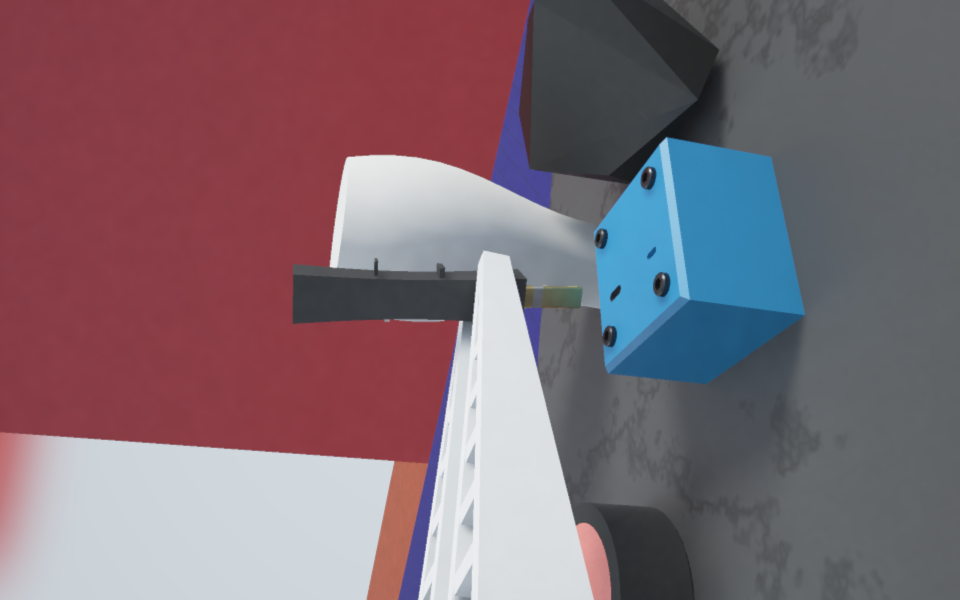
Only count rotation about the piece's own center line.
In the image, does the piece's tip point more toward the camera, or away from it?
away
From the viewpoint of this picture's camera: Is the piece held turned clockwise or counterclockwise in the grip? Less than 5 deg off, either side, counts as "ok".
counterclockwise
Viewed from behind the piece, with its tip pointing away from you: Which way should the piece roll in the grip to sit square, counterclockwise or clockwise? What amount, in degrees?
clockwise, 27 deg
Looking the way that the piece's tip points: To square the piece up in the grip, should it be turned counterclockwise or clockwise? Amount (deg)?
clockwise, 27 deg
